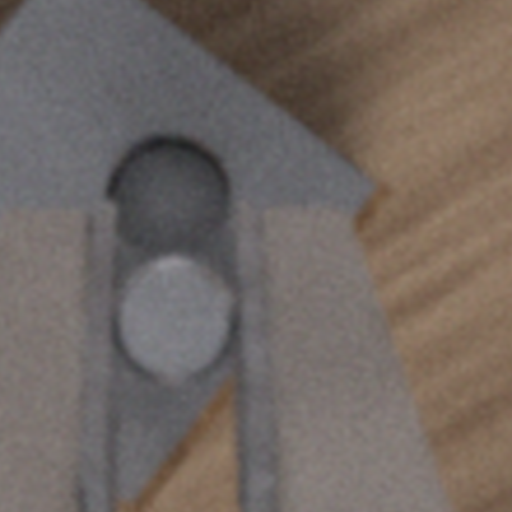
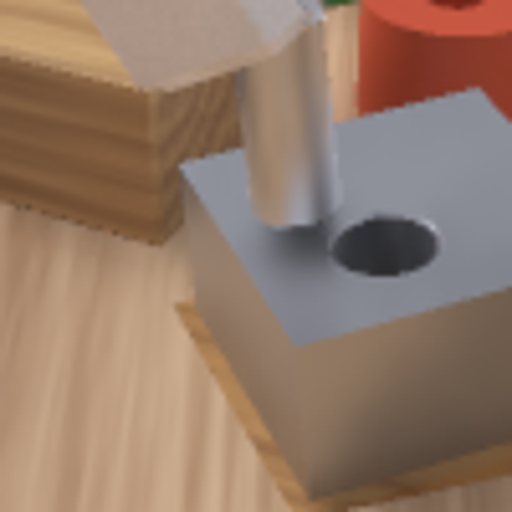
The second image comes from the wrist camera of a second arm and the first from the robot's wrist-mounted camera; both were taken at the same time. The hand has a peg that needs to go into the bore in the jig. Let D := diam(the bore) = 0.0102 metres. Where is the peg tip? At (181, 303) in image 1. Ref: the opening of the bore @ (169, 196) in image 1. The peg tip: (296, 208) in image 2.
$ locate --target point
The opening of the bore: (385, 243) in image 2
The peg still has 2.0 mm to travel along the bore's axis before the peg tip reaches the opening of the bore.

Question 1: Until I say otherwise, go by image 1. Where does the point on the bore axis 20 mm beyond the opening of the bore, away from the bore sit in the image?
(168, 184)

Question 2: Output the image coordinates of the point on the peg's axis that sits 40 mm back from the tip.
(173, 321)

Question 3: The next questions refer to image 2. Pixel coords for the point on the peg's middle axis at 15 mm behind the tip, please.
(281, 71)

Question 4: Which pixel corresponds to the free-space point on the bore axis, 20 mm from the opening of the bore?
(373, 60)

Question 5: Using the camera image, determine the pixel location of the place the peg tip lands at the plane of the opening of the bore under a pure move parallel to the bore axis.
(298, 225)

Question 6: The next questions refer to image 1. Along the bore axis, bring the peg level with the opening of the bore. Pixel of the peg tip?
(181, 304)

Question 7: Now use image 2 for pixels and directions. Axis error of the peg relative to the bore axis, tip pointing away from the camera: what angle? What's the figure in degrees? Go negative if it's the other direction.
-2

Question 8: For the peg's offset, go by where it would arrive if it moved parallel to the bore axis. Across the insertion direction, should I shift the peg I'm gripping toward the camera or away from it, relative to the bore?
I should shift it toward the camera.

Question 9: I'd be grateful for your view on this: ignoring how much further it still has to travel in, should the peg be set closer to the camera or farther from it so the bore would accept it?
closer
